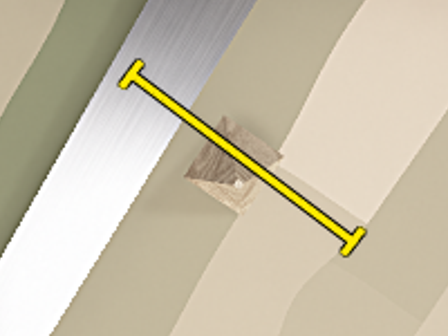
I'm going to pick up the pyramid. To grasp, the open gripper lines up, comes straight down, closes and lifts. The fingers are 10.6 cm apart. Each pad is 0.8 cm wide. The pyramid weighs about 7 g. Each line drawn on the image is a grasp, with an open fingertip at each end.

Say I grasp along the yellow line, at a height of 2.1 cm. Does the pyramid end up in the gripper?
Yes.
